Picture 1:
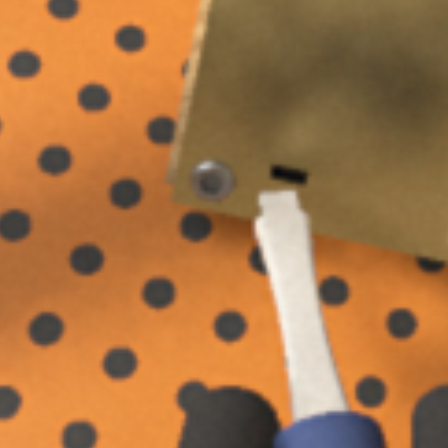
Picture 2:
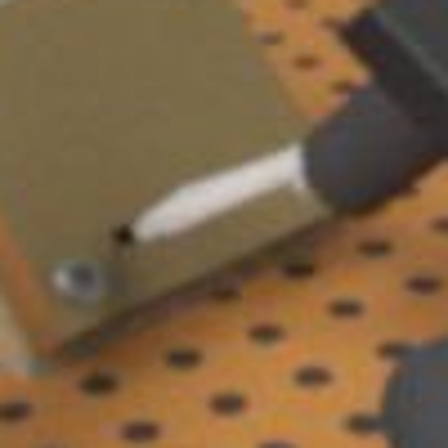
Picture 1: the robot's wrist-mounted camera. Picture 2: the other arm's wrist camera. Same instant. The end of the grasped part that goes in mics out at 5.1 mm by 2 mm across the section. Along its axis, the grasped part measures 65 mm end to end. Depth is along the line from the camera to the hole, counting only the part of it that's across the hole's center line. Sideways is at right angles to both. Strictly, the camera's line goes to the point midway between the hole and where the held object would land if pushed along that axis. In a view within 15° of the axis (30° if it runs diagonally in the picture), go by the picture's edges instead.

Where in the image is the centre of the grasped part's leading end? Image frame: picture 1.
[277, 196]
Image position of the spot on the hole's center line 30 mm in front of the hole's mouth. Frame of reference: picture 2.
[232, 137]
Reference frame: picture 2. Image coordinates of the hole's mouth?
[130, 232]
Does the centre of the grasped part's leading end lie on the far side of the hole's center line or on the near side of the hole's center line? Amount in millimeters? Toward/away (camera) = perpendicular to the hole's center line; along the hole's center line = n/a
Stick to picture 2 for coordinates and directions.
near side, 1 mm
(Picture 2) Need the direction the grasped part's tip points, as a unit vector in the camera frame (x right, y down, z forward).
[-0.62, 0.37, 0.69]
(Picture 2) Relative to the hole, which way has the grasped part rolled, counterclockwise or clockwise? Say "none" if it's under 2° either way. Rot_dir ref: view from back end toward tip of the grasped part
counterclockwise
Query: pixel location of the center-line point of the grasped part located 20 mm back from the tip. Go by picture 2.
[259, 178]
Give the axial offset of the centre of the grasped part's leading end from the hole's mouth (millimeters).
6 mm
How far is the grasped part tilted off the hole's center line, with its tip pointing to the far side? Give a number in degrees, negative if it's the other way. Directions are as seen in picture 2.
-12
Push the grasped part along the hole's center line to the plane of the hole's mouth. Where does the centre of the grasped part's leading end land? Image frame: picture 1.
[280, 179]
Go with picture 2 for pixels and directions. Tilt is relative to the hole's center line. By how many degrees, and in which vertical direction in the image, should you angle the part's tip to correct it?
15° down
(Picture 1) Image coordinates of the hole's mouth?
[288, 175]
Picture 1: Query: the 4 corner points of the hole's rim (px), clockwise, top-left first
[272, 163], [309, 172], [305, 186], [268, 178]
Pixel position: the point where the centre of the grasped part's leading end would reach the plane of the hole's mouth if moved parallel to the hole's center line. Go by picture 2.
[128, 241]
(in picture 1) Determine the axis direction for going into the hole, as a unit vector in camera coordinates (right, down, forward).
[-0.05, -0.43, 0.90]
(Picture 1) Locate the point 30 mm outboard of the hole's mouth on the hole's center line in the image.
[269, 277]
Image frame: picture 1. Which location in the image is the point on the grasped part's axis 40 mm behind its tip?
[320, 411]
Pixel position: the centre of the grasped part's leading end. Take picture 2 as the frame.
[146, 224]
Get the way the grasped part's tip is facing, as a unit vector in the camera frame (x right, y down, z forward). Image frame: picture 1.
[-0.25, -0.64, 0.73]
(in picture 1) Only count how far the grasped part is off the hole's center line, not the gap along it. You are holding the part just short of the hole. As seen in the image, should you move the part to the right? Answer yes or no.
Yes
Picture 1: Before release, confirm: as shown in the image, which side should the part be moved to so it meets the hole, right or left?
Right
